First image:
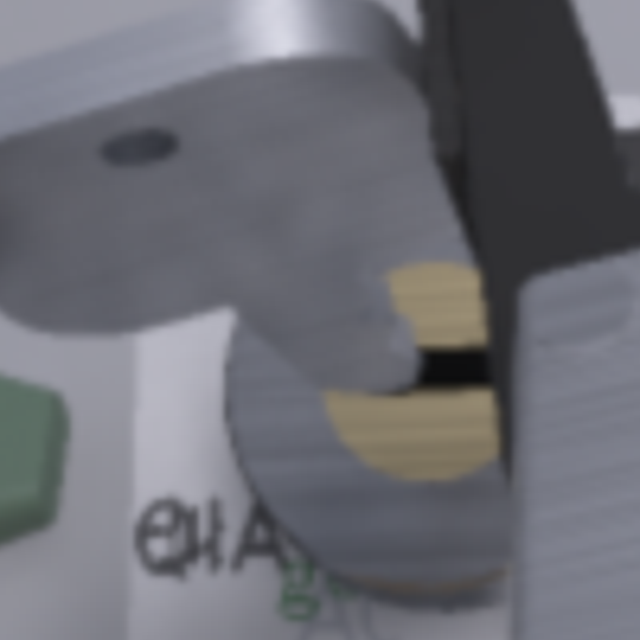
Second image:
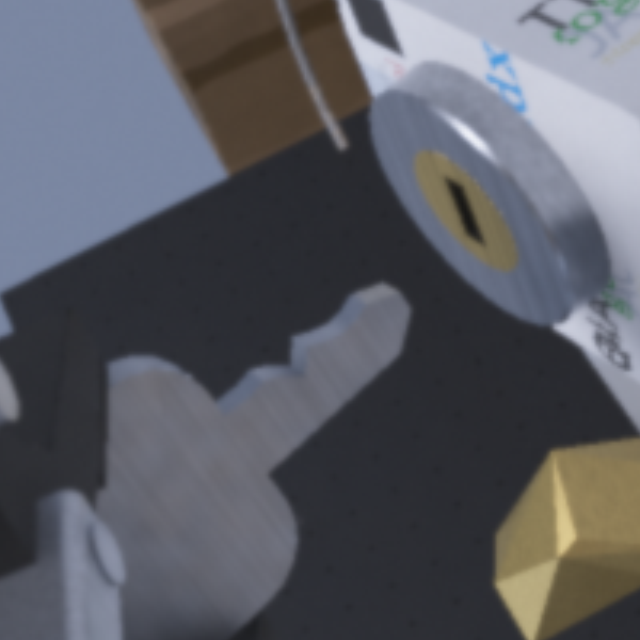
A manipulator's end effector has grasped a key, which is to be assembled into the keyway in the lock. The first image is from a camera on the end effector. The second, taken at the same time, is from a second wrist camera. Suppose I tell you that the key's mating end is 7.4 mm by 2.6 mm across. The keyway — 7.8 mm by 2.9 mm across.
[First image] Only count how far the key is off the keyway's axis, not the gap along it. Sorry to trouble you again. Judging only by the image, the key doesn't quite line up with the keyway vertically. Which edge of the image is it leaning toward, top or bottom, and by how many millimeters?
Bottom, 3.2 mm
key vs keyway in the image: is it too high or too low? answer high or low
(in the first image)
low
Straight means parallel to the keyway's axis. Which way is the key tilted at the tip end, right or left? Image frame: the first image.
Right
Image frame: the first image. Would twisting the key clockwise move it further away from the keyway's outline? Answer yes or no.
No
